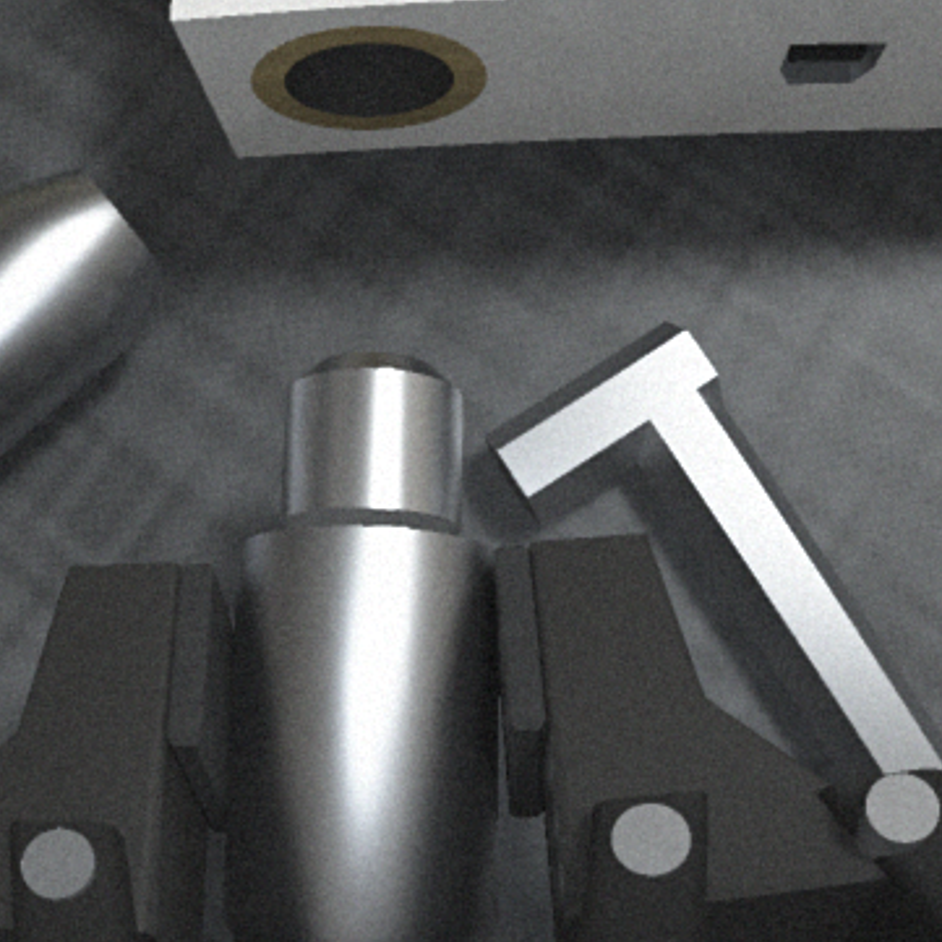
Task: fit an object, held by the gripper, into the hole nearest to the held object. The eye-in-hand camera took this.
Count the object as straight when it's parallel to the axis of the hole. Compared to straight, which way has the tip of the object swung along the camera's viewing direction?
Away from the camera
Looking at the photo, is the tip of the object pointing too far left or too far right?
It's pointing too far right.
